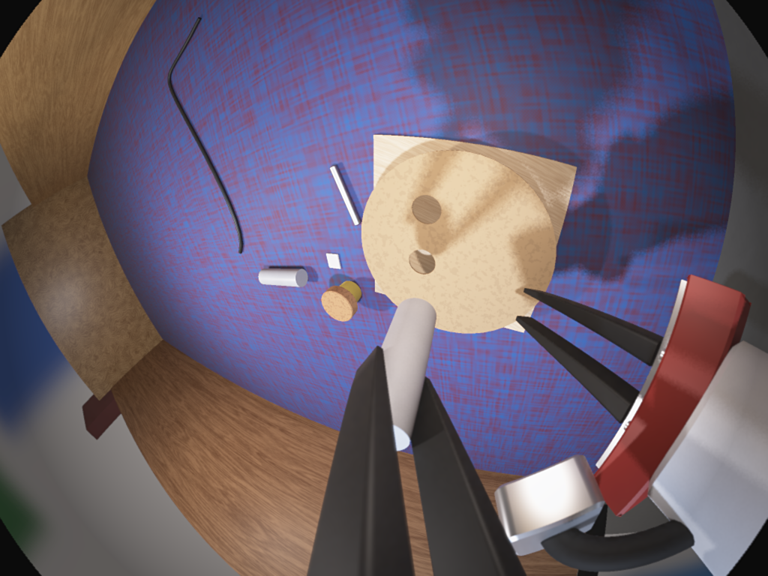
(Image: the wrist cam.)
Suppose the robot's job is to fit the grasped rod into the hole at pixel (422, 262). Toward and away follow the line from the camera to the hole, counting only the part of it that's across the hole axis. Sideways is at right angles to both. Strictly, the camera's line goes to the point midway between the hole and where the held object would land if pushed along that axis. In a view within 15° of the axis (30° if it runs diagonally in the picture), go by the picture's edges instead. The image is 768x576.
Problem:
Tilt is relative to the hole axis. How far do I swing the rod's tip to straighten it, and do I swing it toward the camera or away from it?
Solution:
8°, toward the camera

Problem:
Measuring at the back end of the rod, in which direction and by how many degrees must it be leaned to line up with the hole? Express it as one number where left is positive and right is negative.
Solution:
+7°

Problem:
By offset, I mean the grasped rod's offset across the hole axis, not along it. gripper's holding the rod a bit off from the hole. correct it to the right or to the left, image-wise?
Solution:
to the left

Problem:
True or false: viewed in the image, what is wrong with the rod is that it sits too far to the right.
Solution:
True

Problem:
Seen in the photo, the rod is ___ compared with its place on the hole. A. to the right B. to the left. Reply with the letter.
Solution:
A

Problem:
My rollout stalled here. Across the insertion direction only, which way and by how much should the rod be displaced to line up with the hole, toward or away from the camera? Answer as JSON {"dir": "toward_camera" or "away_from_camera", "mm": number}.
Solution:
{"dir": "away_from_camera", "mm": 20}

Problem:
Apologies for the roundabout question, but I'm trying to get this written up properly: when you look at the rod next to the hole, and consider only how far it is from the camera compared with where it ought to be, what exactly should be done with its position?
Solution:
Move it farther from the camera

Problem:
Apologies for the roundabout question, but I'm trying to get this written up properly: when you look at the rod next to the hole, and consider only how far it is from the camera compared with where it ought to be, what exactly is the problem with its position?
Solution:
It's too close to the camera
